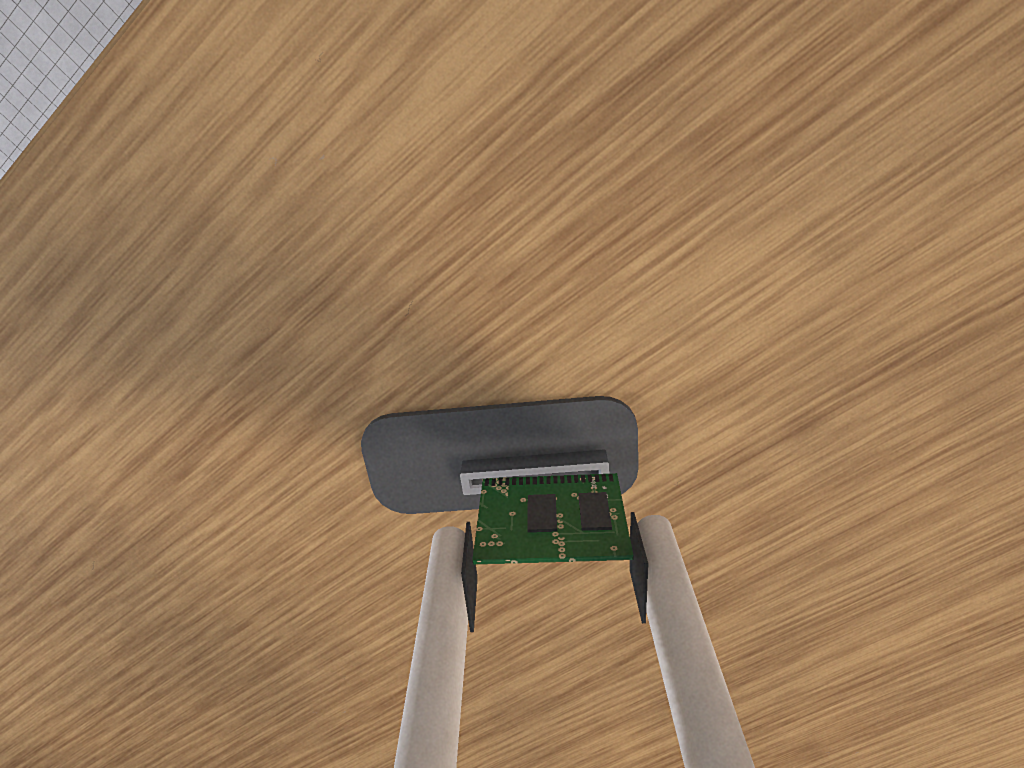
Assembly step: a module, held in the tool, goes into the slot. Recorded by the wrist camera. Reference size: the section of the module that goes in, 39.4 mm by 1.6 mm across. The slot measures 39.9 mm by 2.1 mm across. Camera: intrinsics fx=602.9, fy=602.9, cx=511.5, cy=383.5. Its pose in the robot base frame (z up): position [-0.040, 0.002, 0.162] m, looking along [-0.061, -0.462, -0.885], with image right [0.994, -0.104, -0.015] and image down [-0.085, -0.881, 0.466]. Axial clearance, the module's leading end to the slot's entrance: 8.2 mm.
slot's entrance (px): (534, 479)
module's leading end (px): (549, 477)
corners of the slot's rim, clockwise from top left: (470, 481), (599, 471), (599, 476), (471, 486)
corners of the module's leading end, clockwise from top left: (483, 477), (616, 472), (616, 477), (483, 482)
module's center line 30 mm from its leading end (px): (552, 550)
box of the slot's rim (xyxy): [470, 471, 599, 486]
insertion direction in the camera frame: [0.01, -0.47, 0.88]
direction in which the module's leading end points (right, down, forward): [0.03, -0.47, 0.88]
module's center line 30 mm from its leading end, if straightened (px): (554, 550)
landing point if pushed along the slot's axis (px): (548, 461)
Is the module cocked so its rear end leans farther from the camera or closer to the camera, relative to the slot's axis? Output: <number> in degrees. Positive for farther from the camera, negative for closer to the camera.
0
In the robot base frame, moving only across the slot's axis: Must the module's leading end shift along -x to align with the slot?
yes
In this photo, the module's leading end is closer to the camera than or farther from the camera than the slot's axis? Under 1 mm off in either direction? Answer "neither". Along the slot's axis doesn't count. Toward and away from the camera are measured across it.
closer
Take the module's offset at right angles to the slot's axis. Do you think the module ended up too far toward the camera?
Yes
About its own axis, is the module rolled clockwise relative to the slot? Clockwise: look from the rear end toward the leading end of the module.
yes
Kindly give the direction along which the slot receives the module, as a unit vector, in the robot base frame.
[0.00, 0.00, -1.00]
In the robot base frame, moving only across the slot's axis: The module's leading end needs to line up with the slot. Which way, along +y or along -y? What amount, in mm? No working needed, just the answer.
-y, 6.3 mm
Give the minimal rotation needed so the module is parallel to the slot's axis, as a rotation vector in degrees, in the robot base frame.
[0, 1, 0]
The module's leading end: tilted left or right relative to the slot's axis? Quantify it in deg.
right, 1°
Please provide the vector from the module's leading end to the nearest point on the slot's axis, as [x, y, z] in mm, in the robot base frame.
[-4.7, -6.3, 0.0]
